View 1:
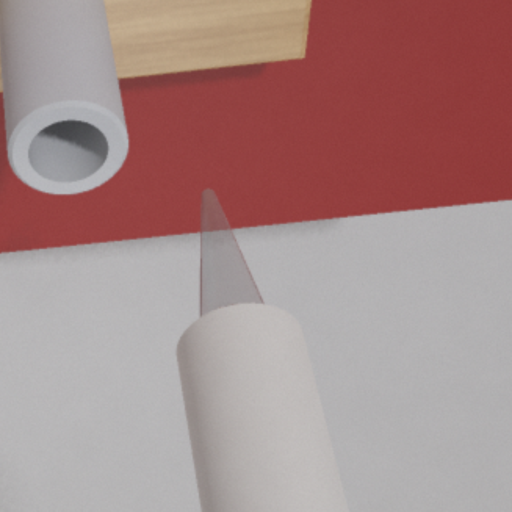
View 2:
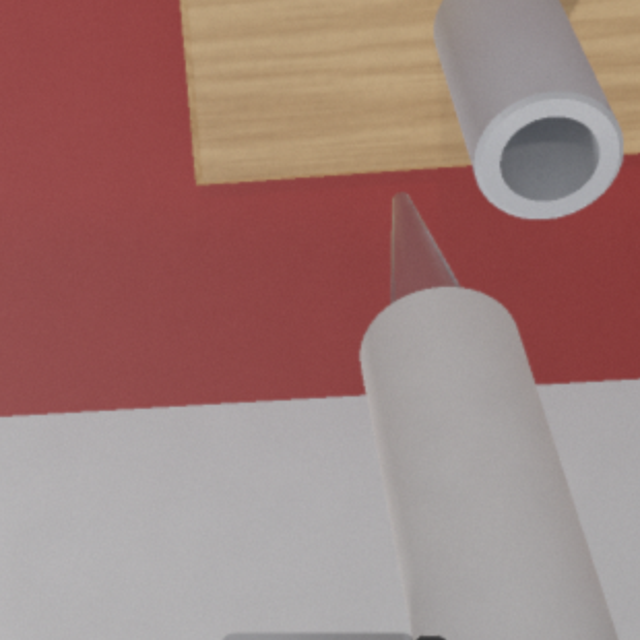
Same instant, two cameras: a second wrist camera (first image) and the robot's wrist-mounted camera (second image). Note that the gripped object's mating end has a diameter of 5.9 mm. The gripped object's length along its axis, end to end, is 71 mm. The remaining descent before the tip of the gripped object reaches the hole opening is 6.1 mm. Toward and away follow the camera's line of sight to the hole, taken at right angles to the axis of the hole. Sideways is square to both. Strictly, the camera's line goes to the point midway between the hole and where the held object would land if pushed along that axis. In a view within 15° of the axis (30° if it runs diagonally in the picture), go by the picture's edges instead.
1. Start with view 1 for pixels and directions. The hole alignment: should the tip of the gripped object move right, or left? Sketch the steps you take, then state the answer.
Leading end at (207, 194), hole at (68, 152)
Gap along the axis ≈ 6.1 mm
Pushed straight in, it lands at (197, 148)
Its miss has a component of 127.6 px right
Scale that way ≈ 11.2 px/mm
Offset = 127.6 / 11.2 = 11.4 mm
Answer: left

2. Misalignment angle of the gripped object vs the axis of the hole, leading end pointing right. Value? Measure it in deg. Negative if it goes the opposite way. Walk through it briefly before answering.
Leading end at (207, 194)
30 mm back along its center line: (266, 476)
If it were straight, that would be at (273, 479)
The difference has a component of 7.1 px left
At about 14.36 px/mm, that's 7.1 / 14.36 = 0.5 mm
Its rear end leans asin(0.5 / 30) = 1° that way, so its leading end points right
Answer: 1

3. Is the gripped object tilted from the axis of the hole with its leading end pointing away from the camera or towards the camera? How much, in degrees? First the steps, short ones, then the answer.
If it were straight, the gripped object would be seen about 44° from end-on
It's seen about 43° from end-on
Its rear end leans 44 - 43 = 1° towards the camera, so its leading end points away from the camera
Answer: away, 1°

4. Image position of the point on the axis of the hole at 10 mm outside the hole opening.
(78, 229)

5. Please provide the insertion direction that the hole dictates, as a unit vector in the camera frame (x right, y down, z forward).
[-0.04, -0.77, 0.64]

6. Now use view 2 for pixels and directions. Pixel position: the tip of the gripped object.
(400, 199)

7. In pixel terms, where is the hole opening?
(549, 159)

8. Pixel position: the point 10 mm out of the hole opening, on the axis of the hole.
(577, 232)

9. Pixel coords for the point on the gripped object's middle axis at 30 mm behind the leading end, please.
(473, 486)

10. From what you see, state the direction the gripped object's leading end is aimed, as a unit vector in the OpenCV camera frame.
[0.02, -0.58, 0.81]

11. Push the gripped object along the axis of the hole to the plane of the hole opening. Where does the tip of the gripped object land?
(391, 156)

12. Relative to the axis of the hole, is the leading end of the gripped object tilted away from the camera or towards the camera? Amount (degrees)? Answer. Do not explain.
towards, 1°
